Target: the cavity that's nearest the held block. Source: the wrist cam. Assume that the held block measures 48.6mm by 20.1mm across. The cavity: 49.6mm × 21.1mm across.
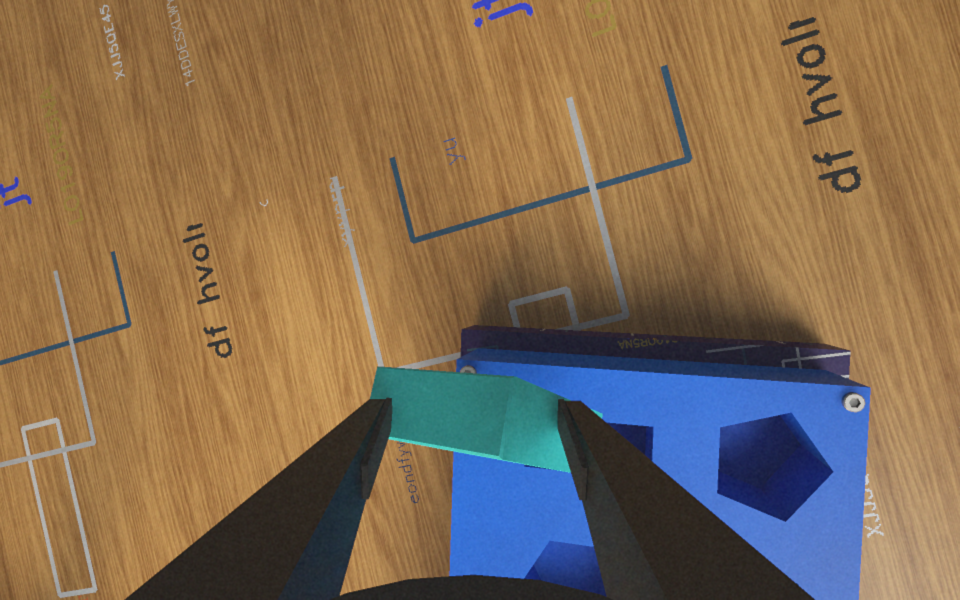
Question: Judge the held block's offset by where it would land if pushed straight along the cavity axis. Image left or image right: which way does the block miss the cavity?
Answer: Image left
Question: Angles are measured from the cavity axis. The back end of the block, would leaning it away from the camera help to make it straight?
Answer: Yes
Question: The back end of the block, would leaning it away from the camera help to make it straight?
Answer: Yes
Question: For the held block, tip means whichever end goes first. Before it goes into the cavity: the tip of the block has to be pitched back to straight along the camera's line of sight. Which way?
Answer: Toward the lens
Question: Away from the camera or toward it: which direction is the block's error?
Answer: Toward the camera.
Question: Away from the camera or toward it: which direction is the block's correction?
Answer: Away from the camera.
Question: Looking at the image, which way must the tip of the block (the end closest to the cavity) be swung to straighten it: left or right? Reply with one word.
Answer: left
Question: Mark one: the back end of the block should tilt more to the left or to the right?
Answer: right
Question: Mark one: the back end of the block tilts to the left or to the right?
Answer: left
